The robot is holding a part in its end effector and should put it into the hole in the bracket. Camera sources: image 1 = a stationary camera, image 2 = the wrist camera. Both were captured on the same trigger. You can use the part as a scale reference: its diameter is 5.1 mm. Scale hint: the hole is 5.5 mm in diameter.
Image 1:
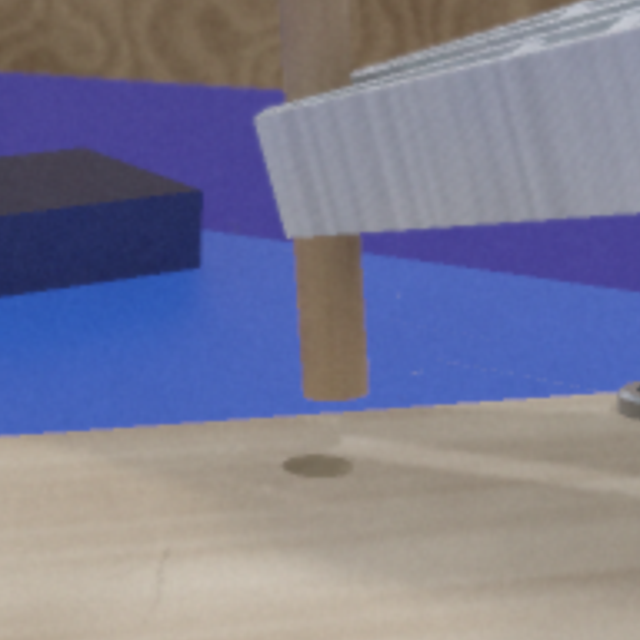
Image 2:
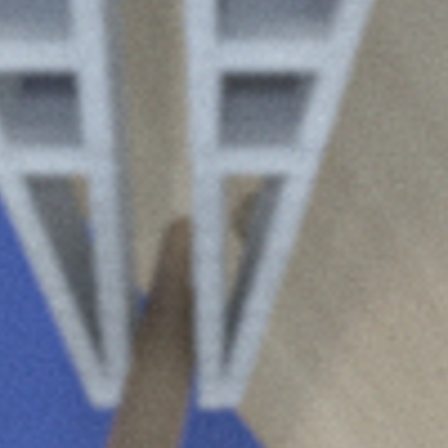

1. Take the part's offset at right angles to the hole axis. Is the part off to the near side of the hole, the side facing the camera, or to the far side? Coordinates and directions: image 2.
far
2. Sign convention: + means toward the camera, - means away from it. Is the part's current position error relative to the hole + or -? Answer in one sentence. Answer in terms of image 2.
The error is -.
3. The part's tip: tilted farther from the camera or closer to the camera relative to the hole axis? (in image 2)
closer
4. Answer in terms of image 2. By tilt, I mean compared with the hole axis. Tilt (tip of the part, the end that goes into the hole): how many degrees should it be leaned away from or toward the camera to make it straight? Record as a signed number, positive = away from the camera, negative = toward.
6°
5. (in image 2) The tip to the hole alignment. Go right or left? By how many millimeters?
right, 5.8 mm
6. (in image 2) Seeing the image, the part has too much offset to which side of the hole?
The left
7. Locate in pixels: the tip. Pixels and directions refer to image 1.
(336, 393)
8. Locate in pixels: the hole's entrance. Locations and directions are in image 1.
(318, 466)
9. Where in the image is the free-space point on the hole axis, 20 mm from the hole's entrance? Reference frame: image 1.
(325, 205)
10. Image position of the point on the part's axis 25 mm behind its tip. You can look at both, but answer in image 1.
(316, 65)
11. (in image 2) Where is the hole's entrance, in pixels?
(265, 221)
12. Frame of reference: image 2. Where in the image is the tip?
(191, 243)
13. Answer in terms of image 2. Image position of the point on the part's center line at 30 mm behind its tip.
(149, 420)
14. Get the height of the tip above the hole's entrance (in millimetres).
3.9 mm
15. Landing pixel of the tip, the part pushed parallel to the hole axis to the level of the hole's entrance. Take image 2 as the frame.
(195, 228)
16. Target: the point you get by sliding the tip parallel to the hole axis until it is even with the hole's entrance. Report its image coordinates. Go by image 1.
(334, 442)
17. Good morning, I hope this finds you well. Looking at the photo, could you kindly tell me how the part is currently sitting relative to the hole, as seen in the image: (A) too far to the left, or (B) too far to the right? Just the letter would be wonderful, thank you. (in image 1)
B
